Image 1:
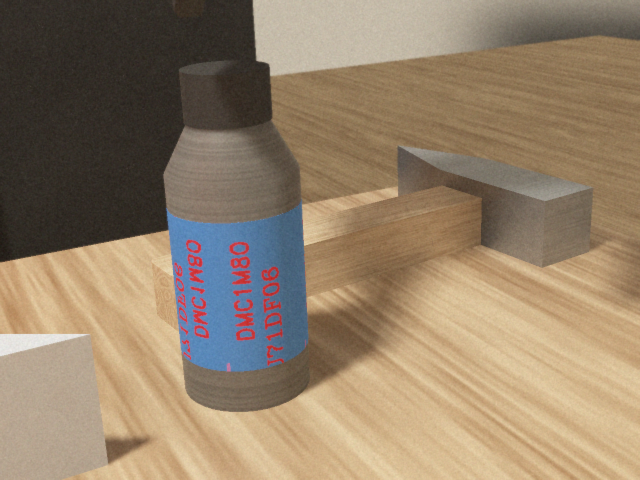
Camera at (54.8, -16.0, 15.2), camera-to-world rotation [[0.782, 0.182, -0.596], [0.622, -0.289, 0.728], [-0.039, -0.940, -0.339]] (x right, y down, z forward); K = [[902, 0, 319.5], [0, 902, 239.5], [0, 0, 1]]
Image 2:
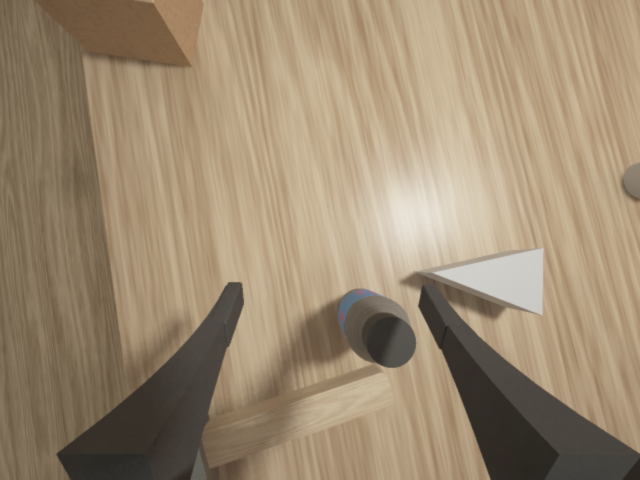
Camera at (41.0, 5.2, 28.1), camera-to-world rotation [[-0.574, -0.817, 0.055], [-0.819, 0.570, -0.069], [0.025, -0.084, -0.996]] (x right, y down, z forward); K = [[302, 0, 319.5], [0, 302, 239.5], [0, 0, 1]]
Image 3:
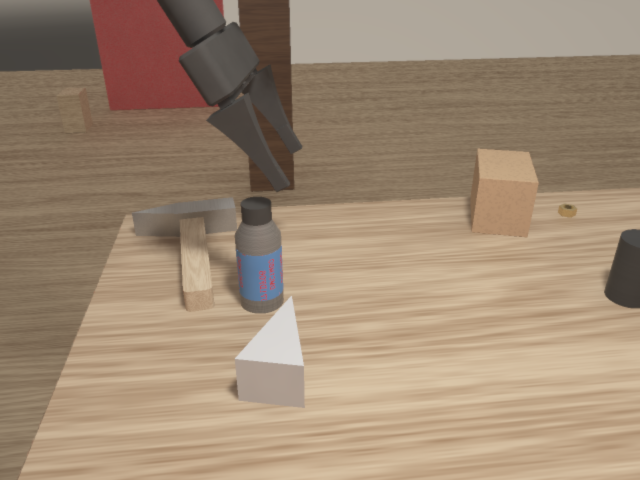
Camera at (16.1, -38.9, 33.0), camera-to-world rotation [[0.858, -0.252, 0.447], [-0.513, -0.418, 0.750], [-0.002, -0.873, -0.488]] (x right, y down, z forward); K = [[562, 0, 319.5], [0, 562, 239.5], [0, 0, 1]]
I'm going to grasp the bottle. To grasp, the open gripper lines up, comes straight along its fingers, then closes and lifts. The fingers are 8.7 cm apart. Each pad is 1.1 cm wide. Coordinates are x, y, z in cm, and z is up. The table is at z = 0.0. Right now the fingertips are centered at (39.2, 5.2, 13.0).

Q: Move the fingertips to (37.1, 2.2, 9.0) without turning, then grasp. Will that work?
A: No
